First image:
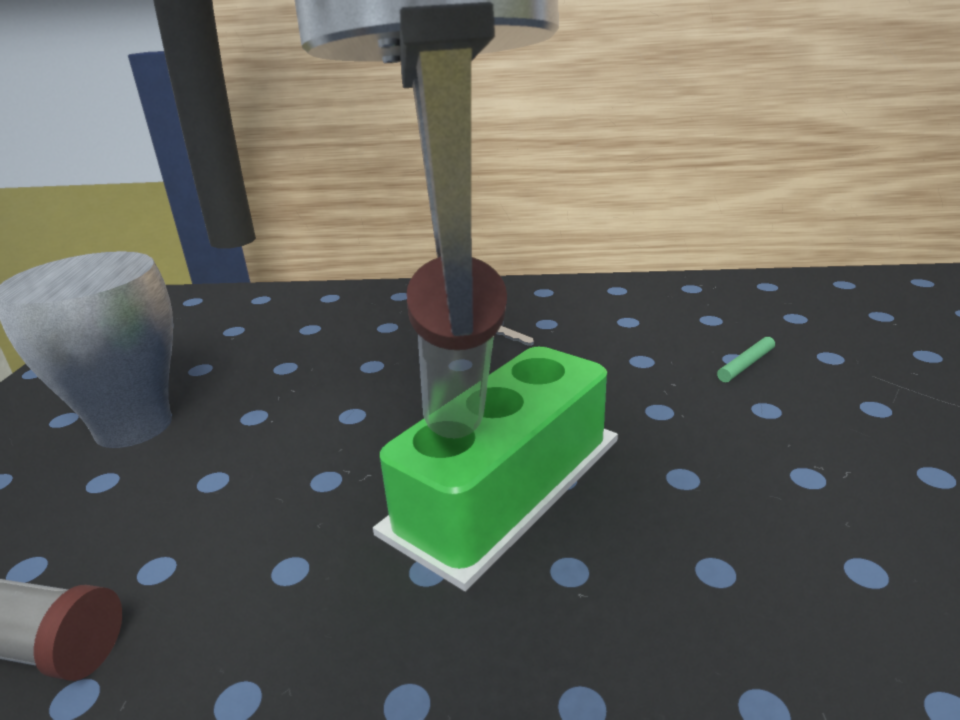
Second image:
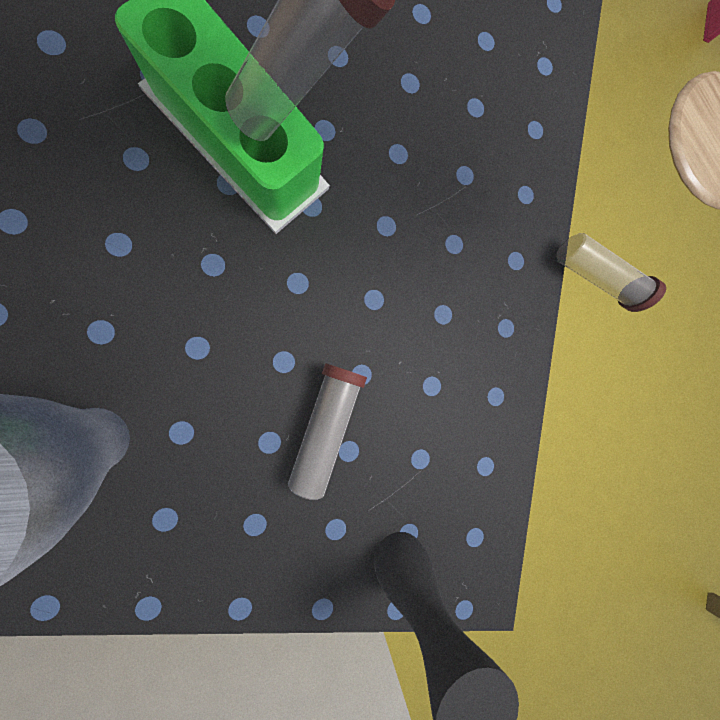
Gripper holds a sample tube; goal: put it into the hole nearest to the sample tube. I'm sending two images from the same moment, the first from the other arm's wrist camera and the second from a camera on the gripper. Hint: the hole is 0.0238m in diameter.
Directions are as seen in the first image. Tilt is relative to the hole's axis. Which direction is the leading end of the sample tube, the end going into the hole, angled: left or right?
left

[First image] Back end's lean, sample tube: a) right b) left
a

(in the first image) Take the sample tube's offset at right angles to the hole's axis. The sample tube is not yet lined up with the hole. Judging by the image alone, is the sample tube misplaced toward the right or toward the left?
Toward the right

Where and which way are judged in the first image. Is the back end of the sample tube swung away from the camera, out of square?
No

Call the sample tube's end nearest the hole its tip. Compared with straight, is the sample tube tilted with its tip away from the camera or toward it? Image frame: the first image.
It's tilted with its tip away from the camera.

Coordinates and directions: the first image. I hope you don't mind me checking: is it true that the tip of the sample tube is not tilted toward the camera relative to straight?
Yes

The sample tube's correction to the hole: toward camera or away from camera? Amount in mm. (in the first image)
Toward camera, 6 mm.
